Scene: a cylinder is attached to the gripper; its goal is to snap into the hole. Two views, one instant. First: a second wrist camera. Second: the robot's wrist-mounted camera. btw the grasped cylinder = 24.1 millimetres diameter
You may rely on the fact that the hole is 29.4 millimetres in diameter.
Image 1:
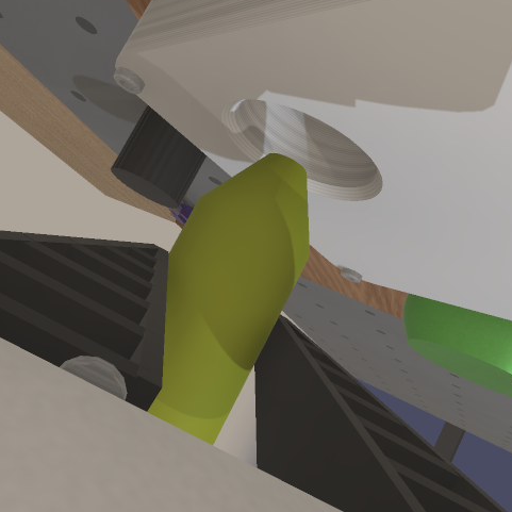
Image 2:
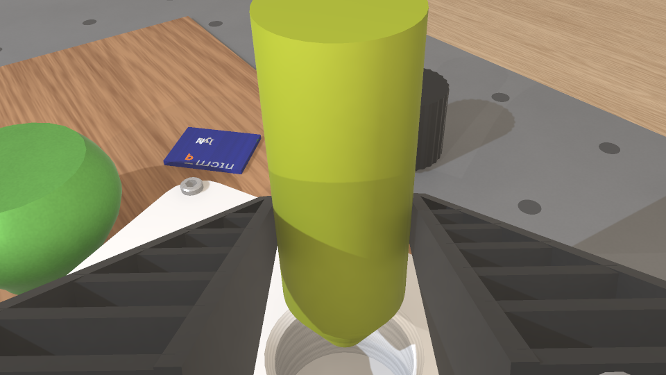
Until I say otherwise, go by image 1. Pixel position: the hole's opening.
(298, 154)
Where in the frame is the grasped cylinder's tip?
(286, 165)
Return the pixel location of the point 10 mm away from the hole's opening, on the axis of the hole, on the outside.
(274, 200)
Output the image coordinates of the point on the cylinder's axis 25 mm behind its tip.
(227, 276)
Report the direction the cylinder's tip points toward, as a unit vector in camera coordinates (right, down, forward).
[0.47, -0.88, 0.12]
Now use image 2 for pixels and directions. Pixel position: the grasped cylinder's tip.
(344, 330)
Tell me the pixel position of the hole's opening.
(344, 351)
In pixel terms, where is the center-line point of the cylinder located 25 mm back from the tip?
(343, 247)
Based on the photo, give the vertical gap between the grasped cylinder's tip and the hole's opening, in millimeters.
1.4
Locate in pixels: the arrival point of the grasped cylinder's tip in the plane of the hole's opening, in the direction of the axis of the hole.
(344, 334)
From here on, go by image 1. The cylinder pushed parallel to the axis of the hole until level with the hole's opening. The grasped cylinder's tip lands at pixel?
(289, 159)
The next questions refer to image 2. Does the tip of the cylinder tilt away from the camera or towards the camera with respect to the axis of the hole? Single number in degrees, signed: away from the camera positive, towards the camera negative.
0
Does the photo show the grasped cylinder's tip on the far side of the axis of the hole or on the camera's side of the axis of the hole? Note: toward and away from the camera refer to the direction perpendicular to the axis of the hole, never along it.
Far side
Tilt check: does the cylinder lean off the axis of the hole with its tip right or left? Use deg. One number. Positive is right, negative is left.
0
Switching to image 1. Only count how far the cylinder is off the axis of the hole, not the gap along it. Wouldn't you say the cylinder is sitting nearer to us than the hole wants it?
No
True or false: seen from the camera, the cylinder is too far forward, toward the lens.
False
